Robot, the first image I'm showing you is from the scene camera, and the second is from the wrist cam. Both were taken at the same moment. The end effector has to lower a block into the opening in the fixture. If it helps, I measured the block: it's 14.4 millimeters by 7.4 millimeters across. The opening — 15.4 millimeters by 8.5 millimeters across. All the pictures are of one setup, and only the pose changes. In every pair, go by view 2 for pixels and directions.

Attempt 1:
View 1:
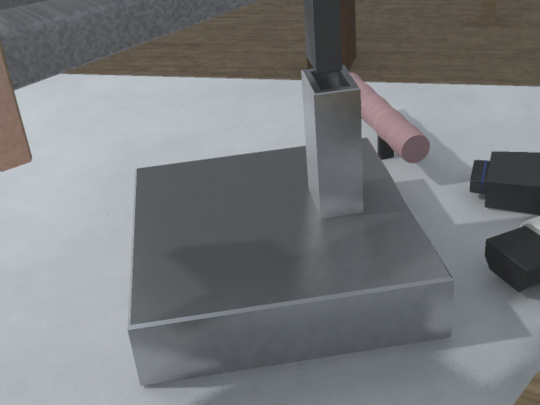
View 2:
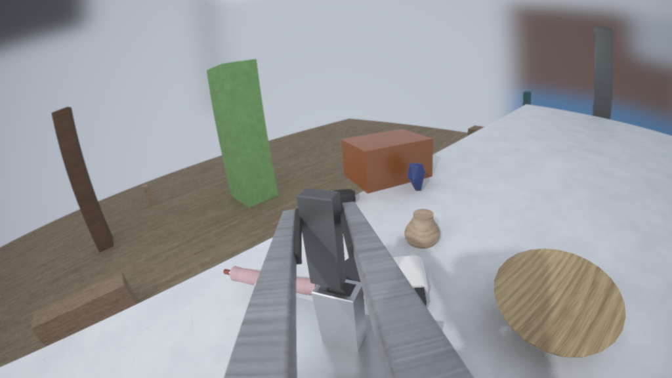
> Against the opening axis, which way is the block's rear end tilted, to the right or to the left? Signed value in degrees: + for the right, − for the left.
+1
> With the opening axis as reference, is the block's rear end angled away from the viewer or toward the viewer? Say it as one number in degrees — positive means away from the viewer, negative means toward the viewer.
-1
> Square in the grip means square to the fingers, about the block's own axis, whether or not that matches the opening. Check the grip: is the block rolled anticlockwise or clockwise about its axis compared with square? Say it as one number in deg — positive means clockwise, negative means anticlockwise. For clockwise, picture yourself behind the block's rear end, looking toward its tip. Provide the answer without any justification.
+28
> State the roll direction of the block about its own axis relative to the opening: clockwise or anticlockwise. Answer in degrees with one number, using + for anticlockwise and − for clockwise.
+1

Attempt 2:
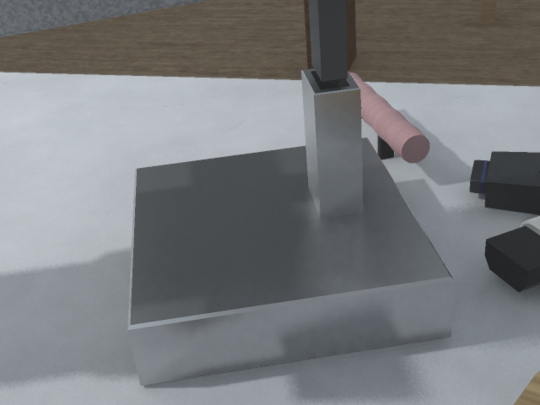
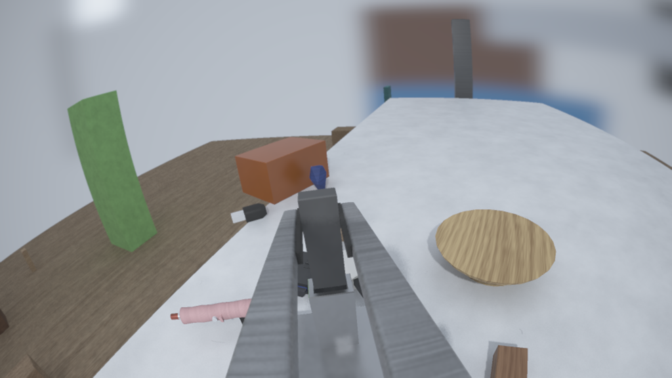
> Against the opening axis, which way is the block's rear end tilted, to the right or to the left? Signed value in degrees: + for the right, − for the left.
0
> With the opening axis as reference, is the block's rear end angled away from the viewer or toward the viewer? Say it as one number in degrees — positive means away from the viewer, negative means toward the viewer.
0
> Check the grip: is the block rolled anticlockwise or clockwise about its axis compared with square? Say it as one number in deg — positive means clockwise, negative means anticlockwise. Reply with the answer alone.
0
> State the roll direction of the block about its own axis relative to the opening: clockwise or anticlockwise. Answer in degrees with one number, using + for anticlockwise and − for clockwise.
0

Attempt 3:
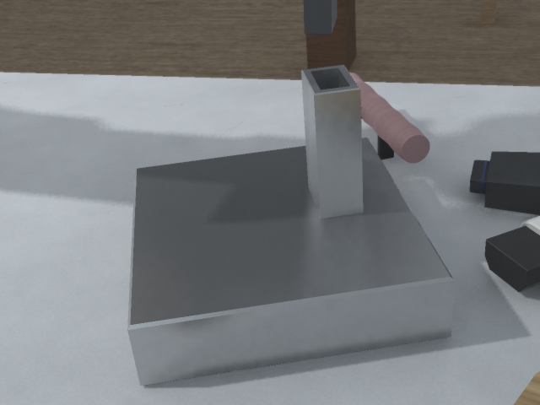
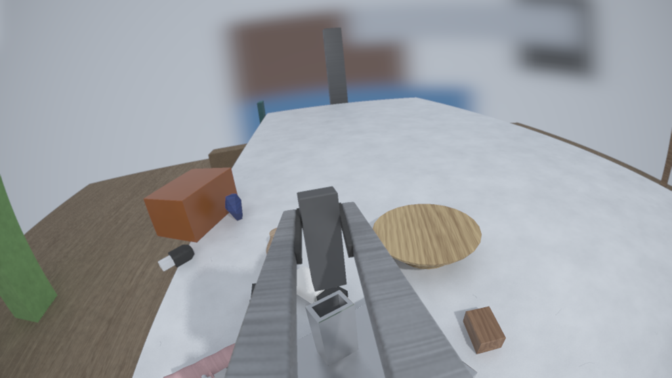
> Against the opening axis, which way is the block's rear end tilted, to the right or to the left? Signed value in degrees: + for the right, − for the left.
+1
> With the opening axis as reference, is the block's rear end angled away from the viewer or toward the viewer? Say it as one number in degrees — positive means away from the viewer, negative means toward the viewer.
+2
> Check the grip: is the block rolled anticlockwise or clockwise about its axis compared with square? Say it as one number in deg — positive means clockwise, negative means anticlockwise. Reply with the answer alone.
-8
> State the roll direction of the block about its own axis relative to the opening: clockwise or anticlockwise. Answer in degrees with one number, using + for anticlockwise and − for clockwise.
-18

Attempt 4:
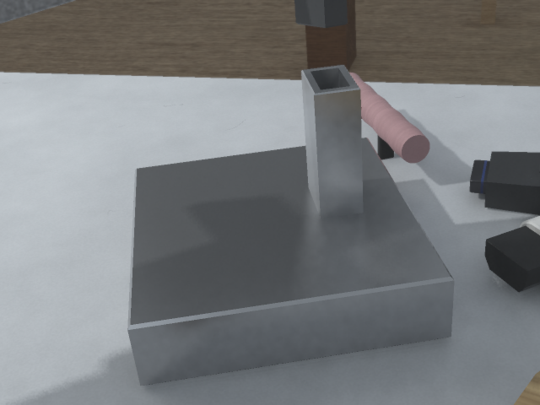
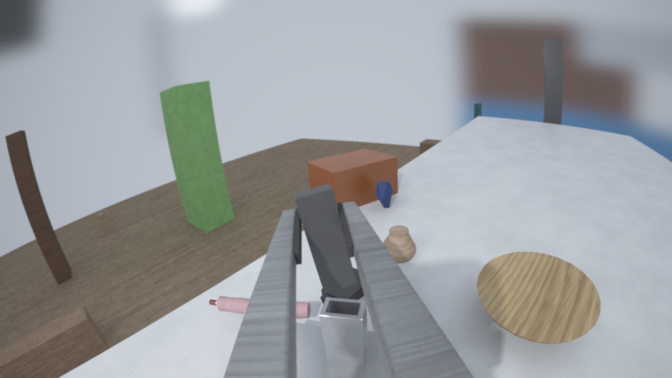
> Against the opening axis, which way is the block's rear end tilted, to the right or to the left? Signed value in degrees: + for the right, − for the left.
-8
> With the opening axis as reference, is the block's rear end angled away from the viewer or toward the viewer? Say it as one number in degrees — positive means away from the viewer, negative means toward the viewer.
+4
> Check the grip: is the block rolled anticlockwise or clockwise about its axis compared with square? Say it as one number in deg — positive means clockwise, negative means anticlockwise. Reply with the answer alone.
-5
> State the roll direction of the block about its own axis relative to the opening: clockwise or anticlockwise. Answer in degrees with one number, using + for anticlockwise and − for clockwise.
+24
